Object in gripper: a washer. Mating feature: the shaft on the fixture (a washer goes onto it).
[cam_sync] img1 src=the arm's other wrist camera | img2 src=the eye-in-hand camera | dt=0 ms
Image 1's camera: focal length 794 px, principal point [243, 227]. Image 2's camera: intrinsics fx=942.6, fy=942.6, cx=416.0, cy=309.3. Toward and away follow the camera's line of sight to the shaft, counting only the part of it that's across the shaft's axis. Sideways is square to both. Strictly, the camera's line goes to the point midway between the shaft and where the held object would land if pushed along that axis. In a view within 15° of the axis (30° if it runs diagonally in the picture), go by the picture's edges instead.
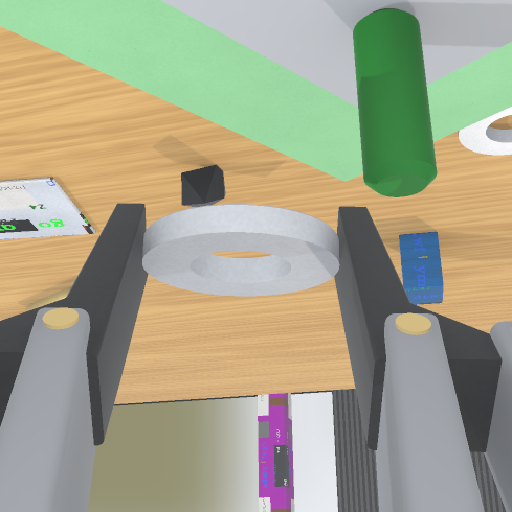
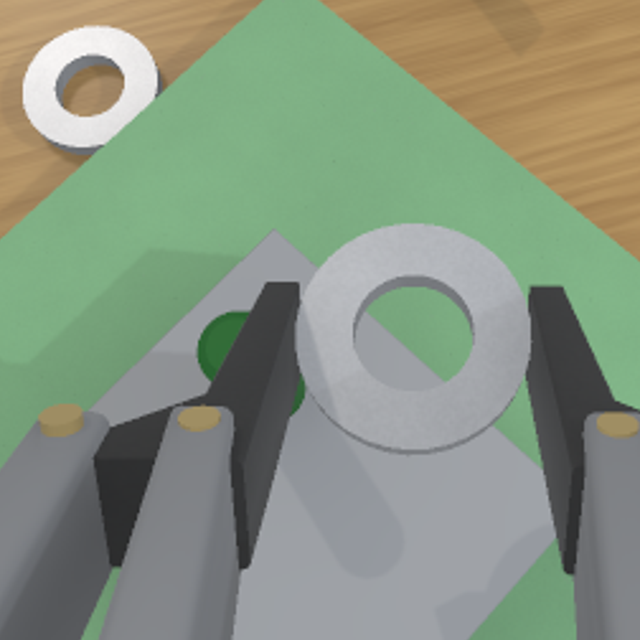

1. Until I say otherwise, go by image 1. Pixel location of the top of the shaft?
[400, 186]
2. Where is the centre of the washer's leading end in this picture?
[241, 241]
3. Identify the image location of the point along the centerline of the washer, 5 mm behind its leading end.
[240, 267]
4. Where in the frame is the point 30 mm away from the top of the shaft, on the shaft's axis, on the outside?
[415, 339]
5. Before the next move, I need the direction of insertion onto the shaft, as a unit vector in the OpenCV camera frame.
[-0.01, -0.91, 0.40]
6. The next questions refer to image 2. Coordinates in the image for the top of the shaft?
[234, 346]
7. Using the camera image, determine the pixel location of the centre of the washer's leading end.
[413, 341]
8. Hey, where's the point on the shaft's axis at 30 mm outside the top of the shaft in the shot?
[188, 293]
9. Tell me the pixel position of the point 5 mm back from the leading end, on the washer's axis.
[413, 332]
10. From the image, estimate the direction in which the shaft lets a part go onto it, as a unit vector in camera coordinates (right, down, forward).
[0.03, 0.28, 0.96]
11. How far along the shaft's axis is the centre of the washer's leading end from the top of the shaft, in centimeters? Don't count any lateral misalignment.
1.21 cm
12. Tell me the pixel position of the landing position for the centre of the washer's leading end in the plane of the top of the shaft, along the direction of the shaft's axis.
[415, 359]
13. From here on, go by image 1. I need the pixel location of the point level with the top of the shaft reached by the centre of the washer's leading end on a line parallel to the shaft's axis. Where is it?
[240, 182]
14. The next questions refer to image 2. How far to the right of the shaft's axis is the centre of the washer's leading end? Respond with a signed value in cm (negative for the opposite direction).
2.59
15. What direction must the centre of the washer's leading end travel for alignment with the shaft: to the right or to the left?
Left
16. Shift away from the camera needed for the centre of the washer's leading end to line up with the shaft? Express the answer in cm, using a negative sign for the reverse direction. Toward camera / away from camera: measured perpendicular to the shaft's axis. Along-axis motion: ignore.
1.61
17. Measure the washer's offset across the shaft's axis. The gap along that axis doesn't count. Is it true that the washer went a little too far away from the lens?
No
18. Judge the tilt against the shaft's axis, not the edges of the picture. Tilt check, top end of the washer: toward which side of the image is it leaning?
Right
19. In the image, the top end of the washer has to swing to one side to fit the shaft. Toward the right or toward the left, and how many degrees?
Toward the left, 2°
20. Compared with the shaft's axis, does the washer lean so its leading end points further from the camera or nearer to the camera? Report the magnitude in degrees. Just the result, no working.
Nearer, 1°
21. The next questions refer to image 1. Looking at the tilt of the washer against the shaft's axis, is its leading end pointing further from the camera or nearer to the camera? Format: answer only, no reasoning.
Nearer
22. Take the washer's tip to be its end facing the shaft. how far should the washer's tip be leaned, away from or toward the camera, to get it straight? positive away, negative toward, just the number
+2°
